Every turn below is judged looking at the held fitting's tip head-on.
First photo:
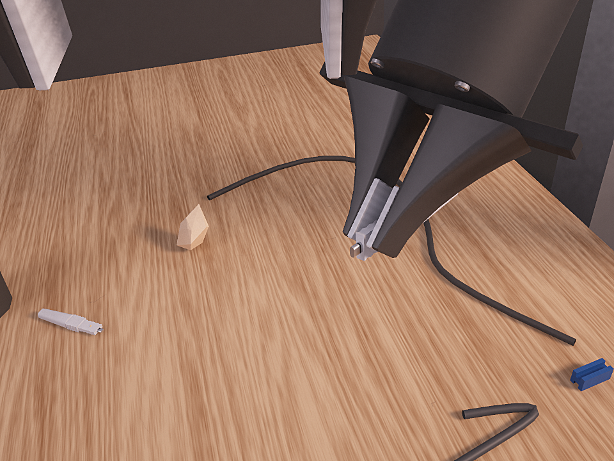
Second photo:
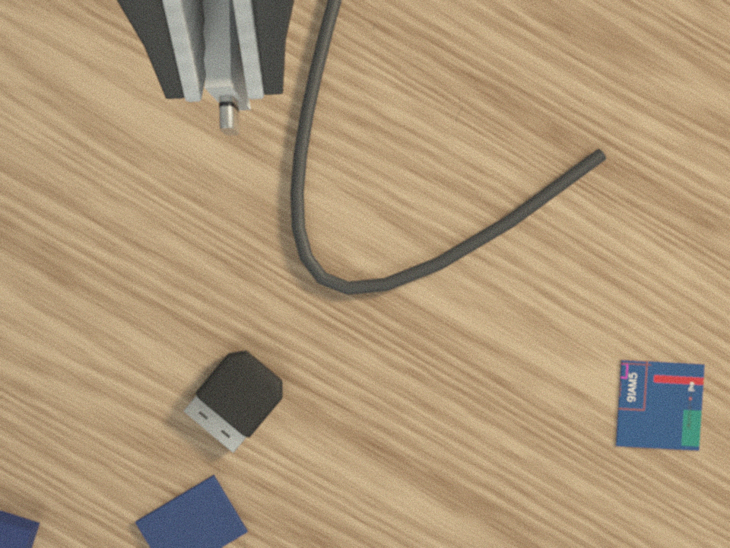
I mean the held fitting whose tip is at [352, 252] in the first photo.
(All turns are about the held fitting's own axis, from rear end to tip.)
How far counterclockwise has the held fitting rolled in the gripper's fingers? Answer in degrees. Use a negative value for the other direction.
6.1

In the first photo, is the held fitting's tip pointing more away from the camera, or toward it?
toward

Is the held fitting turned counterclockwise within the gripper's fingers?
yes
